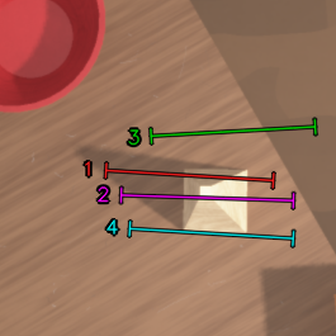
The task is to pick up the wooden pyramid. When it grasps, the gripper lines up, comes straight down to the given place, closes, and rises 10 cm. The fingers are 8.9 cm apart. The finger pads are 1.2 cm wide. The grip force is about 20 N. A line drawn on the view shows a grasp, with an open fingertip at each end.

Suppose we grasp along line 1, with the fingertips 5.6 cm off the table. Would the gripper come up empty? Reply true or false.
false
